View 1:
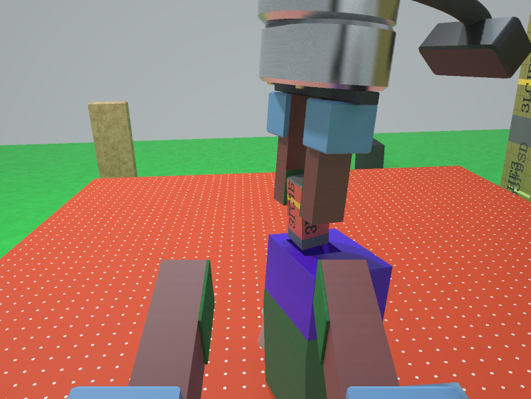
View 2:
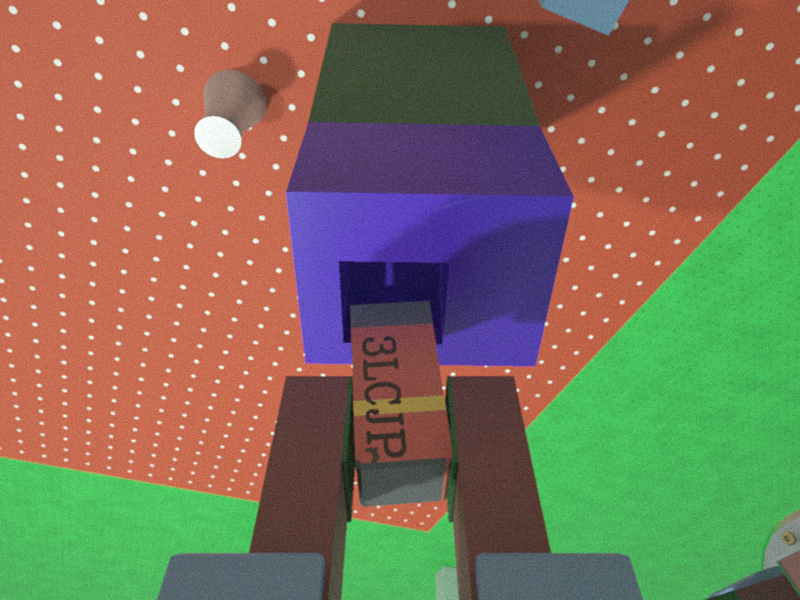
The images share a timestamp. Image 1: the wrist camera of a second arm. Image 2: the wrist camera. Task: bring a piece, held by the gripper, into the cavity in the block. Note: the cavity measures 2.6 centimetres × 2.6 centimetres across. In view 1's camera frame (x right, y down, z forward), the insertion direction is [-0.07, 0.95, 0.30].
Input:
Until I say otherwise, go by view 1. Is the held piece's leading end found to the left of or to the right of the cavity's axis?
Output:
left
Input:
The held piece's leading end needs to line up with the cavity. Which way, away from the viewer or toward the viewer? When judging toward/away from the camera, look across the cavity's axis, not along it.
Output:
away
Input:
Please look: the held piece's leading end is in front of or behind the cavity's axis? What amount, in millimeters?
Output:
in front, 1.3 mm
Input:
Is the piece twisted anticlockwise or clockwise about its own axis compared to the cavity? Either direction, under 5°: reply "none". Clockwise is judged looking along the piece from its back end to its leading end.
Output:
none
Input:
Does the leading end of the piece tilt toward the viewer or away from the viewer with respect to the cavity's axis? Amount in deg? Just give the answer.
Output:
away, 9°
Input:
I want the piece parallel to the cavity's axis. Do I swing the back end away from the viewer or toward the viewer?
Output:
away
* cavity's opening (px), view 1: (313, 245)
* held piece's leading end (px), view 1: (308, 240)
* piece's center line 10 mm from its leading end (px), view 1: (308, 226)
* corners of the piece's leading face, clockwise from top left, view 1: (290, 237), (313, 231), (326, 243), (302, 250)
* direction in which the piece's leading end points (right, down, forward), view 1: [0.05, 0.90, 0.43]
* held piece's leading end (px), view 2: (389, 325)
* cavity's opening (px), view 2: (393, 305)
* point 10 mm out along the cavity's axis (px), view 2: (393, 331)
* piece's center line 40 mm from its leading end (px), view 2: (403, 477)
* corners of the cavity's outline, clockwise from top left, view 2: (338, 261), (449, 262), (442, 344), (343, 343)
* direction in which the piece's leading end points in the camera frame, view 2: [-0.08, -0.74, 0.67]
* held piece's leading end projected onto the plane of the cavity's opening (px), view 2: (390, 317)
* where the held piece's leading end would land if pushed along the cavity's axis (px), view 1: (307, 245)
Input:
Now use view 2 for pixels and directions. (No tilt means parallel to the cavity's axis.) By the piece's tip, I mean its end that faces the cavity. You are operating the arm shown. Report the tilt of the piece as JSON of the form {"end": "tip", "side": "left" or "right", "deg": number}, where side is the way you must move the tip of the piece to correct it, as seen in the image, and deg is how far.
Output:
{"end": "tip", "side": "right", "deg": 5}
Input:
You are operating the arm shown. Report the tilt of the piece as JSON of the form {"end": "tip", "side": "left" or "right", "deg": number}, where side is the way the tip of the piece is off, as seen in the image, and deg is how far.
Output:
{"end": "tip", "side": "left", "deg": 5}
